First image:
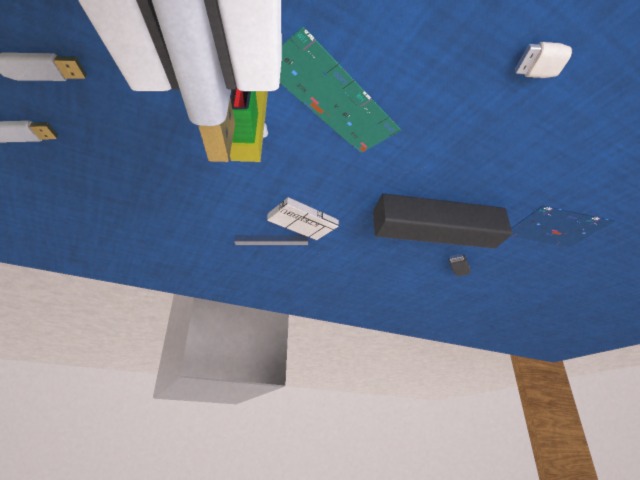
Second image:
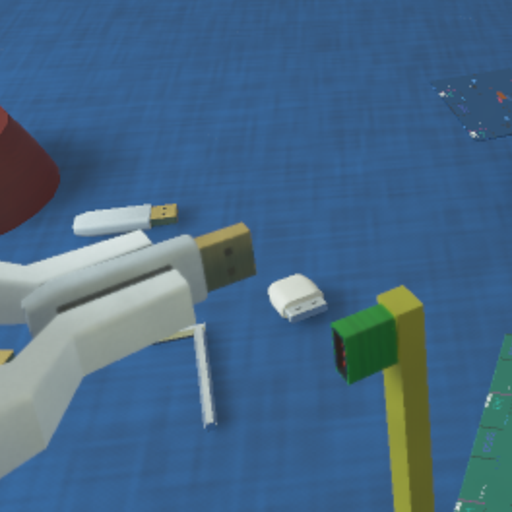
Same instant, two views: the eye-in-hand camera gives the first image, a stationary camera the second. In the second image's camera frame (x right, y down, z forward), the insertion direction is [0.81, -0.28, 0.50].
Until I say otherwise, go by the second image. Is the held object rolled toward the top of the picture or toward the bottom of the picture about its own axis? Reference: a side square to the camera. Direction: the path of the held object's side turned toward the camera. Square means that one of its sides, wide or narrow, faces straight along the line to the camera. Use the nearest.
Down

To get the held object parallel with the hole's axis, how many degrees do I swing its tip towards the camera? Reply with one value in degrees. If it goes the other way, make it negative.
-0.2

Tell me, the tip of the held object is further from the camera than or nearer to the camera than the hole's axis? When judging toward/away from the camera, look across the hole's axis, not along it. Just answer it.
Nearer

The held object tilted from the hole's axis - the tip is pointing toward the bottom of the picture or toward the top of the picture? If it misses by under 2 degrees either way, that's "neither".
neither

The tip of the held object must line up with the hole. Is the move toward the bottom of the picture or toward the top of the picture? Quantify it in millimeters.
30.9 mm down

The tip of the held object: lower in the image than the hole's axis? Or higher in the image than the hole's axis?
Higher
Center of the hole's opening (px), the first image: [240, 93]
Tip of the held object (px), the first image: [222, 142]
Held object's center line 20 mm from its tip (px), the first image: [204, 64]
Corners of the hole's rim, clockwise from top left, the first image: [234, 80], [249, 81], [245, 107], [230, 107]
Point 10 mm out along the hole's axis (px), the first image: [235, 65]
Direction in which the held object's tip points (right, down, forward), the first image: [-0.05, 0.51, 0.86]
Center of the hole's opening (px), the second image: [340, 354]
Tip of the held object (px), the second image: [250, 248]
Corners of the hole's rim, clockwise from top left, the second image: [333, 329], [342, 339], [346, 378], [337, 368]
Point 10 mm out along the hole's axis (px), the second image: [303, 369]
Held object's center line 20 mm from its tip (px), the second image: [162, 279]
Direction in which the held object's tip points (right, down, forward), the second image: [0.82, -0.29, 0.50]
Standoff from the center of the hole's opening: 17.9 mm
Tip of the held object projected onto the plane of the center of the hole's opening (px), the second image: [322, 223]
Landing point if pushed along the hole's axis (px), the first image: [233, 189]
